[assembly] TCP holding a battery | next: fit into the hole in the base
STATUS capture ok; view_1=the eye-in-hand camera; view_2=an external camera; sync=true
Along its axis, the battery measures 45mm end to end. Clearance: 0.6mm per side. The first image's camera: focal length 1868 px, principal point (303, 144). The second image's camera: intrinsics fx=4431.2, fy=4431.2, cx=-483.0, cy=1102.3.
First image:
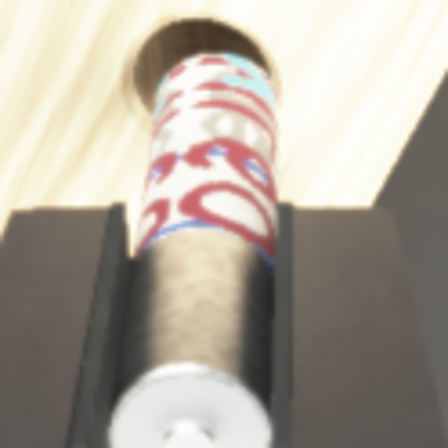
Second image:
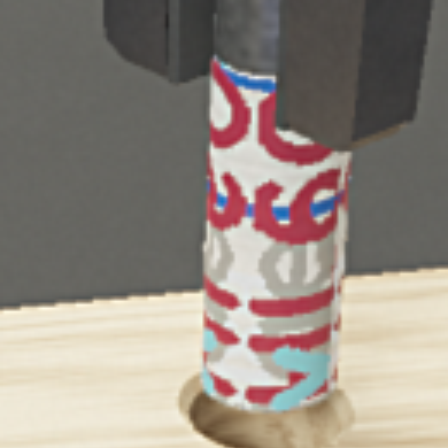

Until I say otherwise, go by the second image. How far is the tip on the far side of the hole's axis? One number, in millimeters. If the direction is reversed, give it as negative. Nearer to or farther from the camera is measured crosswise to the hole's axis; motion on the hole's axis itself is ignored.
+2.2
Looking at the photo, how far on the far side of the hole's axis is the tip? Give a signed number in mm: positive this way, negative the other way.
+2.2
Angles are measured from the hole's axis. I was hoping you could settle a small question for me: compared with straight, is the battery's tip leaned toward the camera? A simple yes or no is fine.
Yes
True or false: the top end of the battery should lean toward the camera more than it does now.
True
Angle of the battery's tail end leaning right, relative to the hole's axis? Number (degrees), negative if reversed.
-5
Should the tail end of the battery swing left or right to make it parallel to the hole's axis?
right
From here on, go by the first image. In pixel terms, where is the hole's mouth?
(200, 85)
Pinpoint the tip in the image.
(218, 107)
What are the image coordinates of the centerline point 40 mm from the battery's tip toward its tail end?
(193, 398)
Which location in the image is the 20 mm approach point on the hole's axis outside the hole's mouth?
(155, 209)
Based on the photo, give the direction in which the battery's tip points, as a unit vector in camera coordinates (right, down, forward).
[0.00, -0.49, 0.87]
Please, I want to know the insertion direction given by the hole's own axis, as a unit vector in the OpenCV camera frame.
[0.12, -0.48, 0.87]
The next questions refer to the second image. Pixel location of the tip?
(268, 385)
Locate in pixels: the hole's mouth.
(266, 408)
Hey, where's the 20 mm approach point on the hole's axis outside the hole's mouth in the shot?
(299, 179)
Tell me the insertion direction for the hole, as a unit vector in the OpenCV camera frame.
[-0.01, 0.75, 0.66]
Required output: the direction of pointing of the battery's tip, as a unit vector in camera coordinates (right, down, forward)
[0.06, 0.81, 0.58]
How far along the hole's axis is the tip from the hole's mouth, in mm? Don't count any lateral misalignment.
0.7 mm
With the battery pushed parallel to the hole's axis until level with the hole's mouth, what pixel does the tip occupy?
(267, 392)
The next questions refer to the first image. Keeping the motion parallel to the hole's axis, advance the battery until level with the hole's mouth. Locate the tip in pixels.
(219, 103)
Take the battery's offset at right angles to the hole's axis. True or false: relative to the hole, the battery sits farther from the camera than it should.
True
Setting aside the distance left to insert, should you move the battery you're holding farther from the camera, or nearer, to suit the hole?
Nearer
